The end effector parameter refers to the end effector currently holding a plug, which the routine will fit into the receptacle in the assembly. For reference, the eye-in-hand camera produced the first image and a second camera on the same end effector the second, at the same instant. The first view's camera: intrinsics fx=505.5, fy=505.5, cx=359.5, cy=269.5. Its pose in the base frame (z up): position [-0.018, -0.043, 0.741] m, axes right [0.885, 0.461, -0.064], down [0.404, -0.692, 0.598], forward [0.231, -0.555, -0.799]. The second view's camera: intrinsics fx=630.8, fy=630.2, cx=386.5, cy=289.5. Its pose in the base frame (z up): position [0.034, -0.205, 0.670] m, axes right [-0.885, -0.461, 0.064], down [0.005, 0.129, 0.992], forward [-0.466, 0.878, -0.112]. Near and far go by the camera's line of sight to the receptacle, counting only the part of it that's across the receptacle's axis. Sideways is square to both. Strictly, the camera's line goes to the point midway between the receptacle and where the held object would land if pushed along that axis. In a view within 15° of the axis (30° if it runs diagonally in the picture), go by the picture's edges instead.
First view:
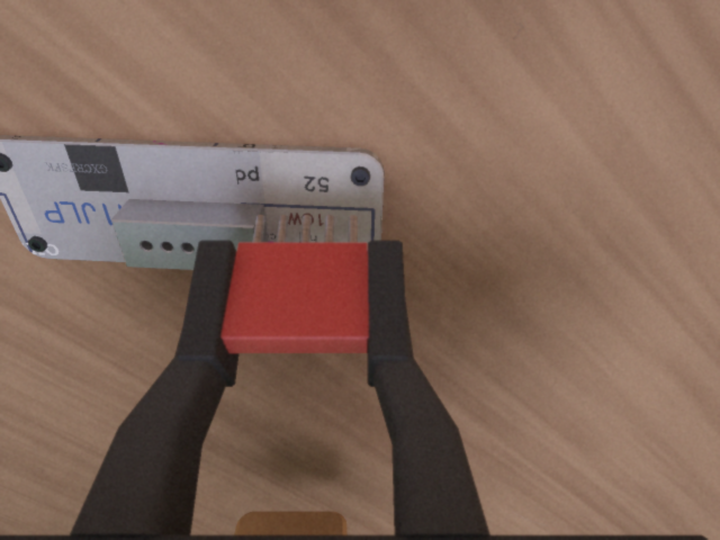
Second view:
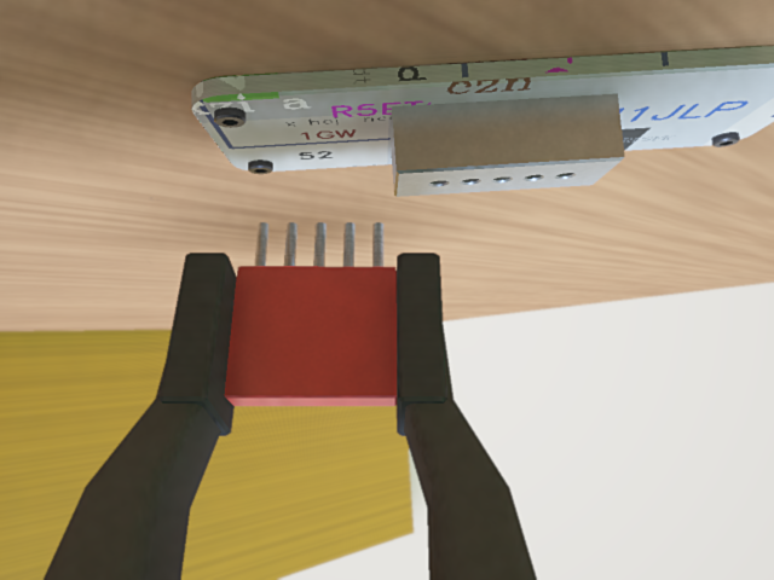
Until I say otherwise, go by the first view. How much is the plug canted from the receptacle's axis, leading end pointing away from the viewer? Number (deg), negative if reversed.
-13.3
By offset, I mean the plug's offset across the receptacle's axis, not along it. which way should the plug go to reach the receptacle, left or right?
left
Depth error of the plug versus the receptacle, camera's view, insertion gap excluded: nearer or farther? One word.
nearer
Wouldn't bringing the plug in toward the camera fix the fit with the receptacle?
No
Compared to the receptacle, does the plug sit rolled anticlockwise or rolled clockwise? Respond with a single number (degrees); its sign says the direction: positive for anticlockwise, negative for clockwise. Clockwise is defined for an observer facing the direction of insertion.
0.0
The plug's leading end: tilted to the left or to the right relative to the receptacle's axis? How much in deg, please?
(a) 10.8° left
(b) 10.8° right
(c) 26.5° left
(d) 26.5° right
a
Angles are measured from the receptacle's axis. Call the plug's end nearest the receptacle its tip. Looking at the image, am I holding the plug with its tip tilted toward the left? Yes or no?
Yes
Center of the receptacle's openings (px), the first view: (187, 248)
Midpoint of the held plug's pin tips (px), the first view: (307, 217)
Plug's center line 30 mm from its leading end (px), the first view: (297, 337)
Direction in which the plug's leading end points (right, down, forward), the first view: [0.00, -0.80, 0.59]
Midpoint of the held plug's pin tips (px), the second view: (321, 225)
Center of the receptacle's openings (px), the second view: (502, 179)
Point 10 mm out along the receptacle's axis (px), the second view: (507, 241)
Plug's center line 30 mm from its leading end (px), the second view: (313, 391)
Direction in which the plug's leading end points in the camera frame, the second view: [0.00, -0.92, 0.39]
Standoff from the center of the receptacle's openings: 2.9 mm
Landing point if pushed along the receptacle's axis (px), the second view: (320, 208)
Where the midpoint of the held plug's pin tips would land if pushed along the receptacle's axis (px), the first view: (309, 211)
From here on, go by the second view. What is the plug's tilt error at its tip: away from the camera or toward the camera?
The tip is off by 16.9° away from the camera.
